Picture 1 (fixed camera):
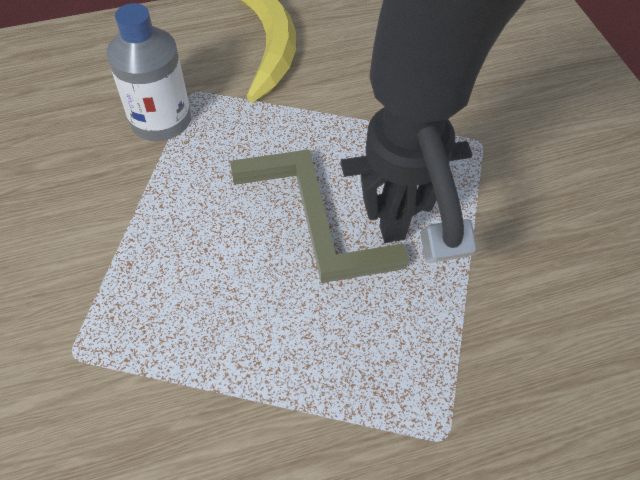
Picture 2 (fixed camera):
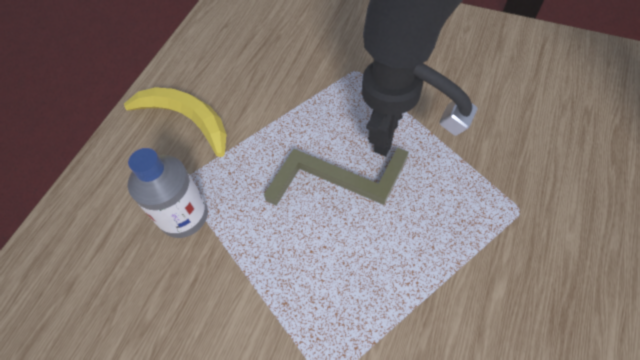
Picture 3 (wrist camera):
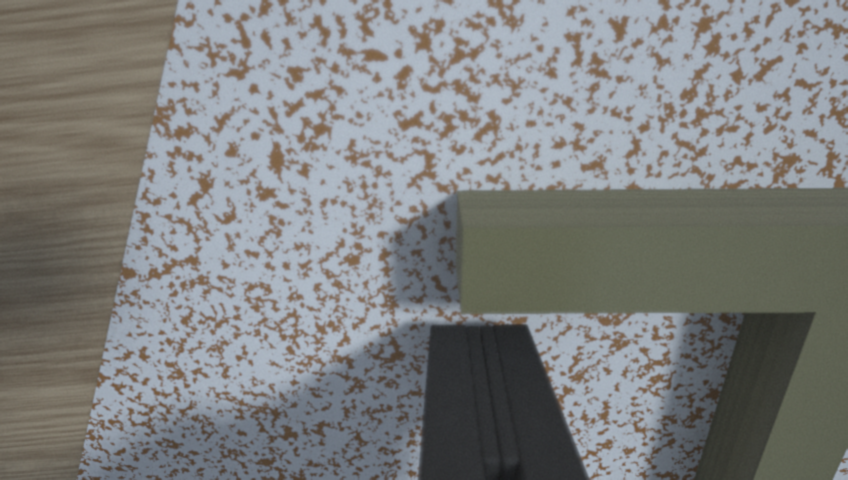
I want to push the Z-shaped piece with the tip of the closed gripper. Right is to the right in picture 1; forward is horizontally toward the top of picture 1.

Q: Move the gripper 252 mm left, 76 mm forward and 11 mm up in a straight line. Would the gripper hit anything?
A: Yes.
